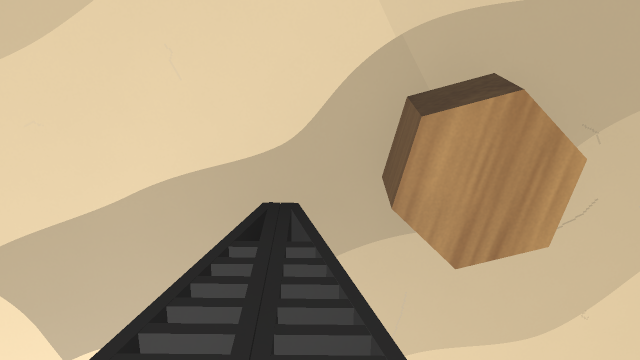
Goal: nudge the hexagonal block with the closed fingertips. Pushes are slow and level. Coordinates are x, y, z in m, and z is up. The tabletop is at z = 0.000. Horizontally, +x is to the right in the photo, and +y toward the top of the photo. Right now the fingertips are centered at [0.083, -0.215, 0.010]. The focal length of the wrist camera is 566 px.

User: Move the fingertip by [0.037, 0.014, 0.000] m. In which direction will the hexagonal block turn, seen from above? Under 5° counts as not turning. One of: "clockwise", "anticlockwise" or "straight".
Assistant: straight

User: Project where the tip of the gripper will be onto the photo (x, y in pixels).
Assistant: [419, 183]

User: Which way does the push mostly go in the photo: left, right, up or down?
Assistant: right

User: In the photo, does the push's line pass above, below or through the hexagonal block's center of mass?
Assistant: Through it

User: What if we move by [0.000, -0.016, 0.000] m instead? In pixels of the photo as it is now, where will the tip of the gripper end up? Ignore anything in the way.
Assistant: [282, 282]

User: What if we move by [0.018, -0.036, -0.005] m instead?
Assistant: [345, 330]

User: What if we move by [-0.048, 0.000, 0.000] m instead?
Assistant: [106, 230]
